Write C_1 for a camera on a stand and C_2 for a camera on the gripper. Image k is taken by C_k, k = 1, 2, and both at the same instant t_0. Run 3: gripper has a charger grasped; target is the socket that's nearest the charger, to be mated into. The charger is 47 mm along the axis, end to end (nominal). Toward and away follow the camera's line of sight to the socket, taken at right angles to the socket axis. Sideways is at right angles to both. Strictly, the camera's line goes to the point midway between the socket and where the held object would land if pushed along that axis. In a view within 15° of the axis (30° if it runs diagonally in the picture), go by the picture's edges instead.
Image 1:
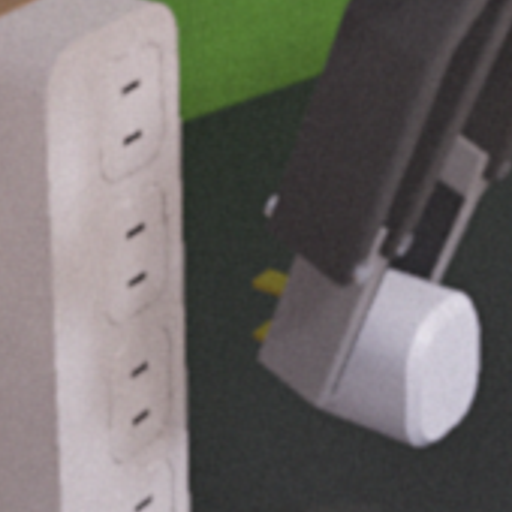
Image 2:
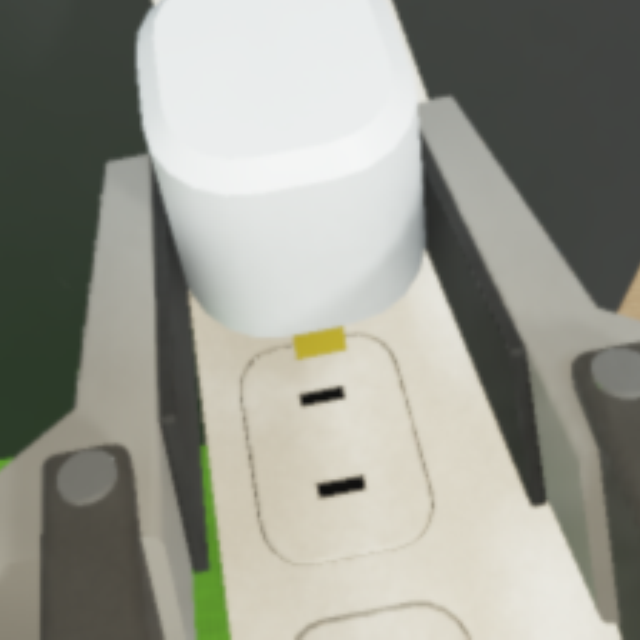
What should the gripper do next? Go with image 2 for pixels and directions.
It's lined up and straight, so push it straight in.
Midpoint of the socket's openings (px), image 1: (136, 255)
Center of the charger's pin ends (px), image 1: (260, 303)
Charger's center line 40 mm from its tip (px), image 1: (418, 361)
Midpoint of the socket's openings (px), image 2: (331, 440)
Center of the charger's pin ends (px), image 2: (310, 302)
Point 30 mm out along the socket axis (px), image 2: (312, 327)
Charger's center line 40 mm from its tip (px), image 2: (275, 96)
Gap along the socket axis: 35.4 mm
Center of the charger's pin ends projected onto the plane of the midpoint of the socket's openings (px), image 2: (333, 439)
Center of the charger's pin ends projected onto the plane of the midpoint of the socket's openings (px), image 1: (135, 256)
